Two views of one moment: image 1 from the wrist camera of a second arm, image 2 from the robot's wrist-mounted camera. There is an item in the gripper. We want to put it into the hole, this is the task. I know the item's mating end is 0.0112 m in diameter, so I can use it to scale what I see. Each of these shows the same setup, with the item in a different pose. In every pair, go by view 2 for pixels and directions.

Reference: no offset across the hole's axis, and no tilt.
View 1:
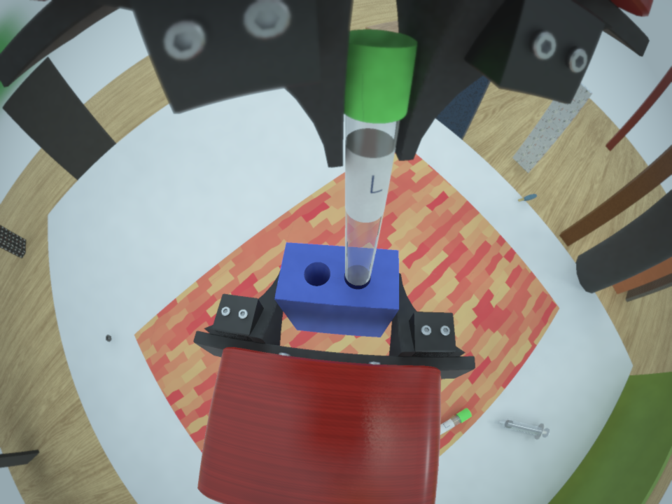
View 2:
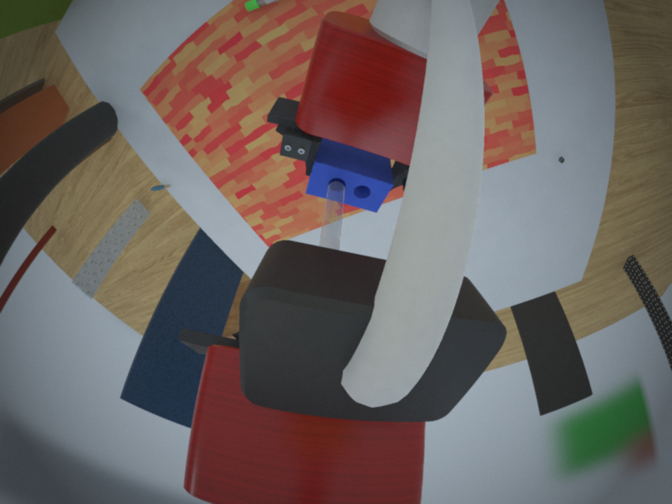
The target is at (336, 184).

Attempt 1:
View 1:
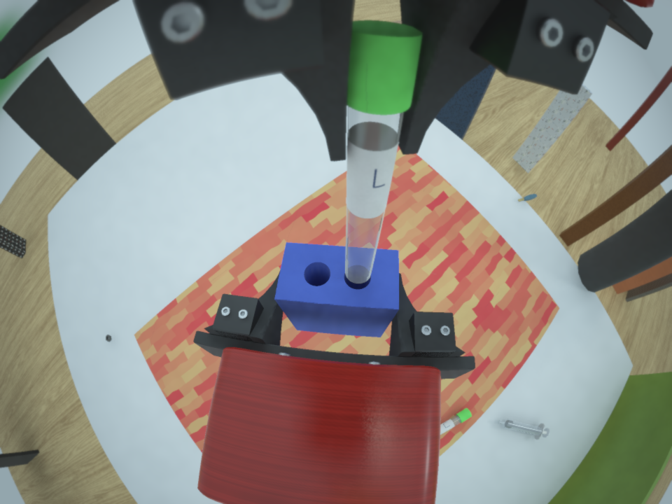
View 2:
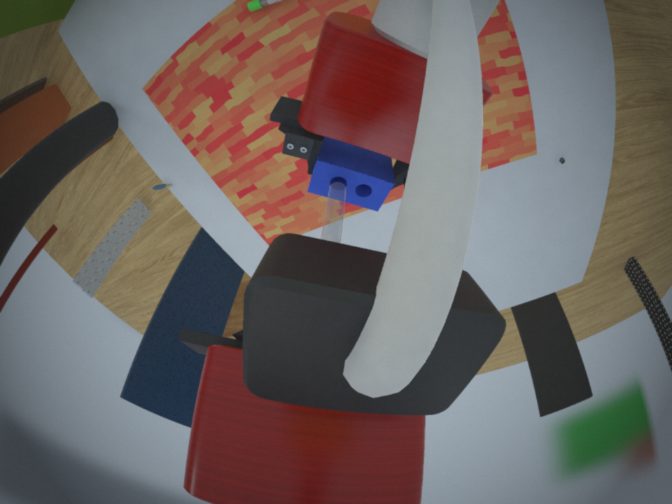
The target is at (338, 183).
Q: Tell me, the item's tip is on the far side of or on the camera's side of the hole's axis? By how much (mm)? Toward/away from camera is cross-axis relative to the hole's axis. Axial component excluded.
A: 0 mm

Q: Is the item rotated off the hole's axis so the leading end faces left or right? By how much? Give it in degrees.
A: 0°

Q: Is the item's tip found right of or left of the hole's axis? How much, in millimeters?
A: 0 mm

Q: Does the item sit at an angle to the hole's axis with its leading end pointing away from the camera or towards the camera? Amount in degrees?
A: 0°

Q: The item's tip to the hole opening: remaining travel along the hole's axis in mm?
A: 5 mm

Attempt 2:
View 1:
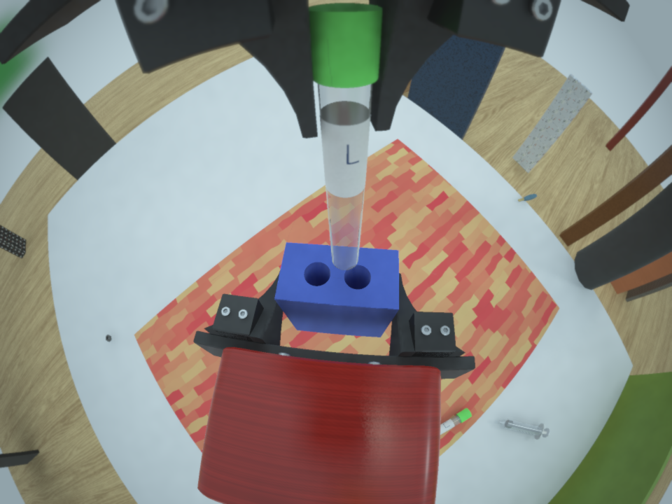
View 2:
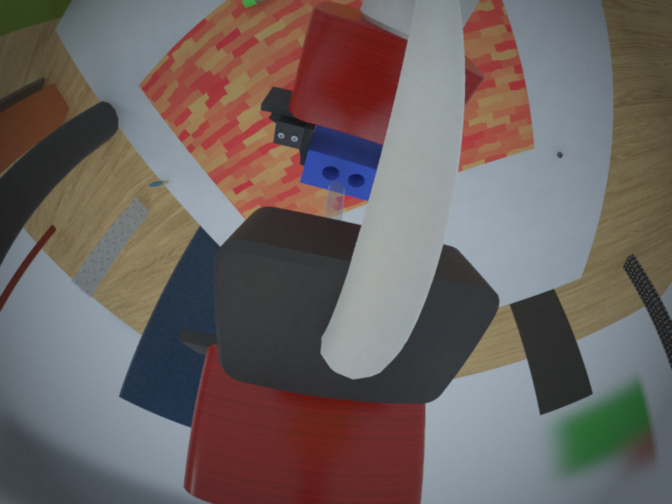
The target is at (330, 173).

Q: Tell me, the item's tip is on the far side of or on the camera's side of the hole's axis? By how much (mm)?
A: Far side, 5 mm

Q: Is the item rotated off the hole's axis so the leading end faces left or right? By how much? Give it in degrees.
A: 0°

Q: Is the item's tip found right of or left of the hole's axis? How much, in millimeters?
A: Right, 5 mm

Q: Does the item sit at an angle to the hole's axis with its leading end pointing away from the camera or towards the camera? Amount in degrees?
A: 0°

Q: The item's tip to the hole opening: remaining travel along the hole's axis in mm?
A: 8 mm

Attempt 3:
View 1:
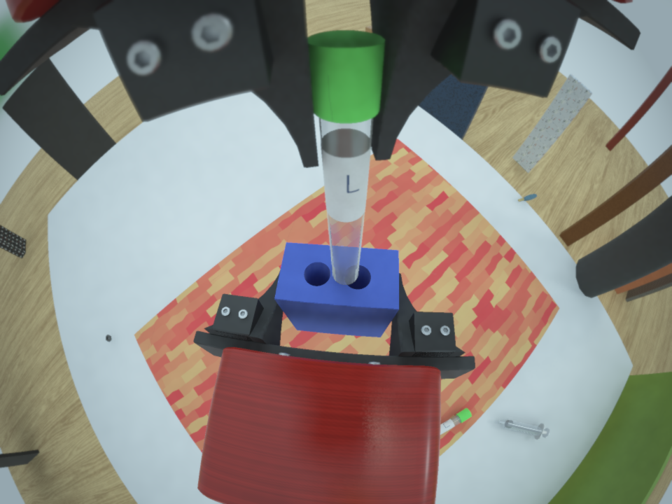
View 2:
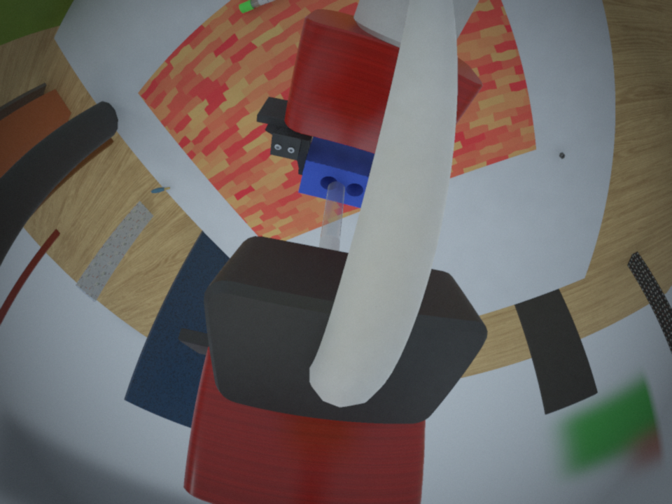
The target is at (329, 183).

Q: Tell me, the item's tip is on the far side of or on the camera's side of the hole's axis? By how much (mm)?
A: Far side, 1 mm

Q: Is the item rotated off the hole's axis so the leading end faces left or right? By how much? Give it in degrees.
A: 0°

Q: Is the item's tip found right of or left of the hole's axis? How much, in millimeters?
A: Right, 5 mm

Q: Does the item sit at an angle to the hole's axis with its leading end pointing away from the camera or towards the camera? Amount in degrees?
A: 0°

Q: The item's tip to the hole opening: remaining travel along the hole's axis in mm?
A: 2 mm

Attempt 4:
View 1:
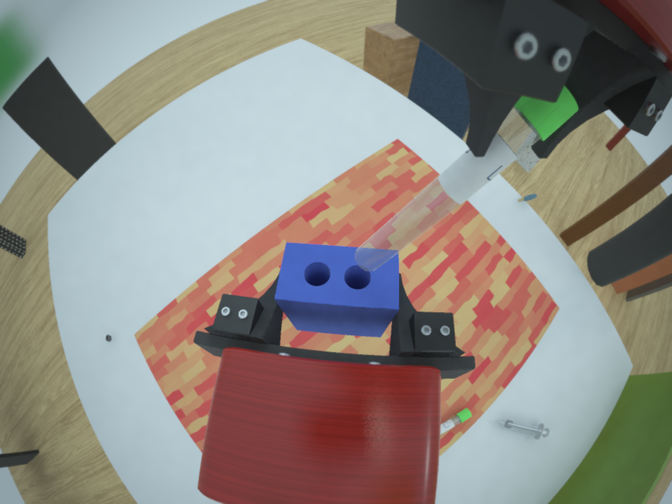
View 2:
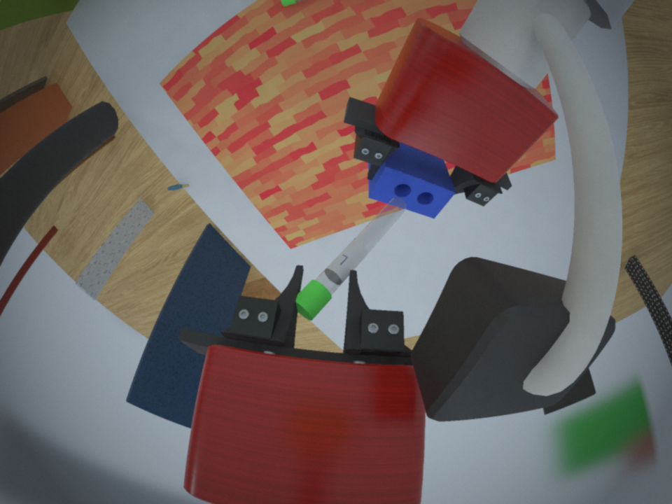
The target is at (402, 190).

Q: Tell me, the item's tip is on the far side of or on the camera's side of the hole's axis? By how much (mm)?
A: Far side, 1 mm

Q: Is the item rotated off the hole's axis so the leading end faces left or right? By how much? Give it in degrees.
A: Right, 32°

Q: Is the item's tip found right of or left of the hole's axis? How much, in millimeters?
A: Left, 3 mm

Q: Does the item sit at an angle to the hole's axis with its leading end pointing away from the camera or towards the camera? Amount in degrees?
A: Away, 11°

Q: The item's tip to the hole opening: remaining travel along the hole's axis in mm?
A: 12 mm
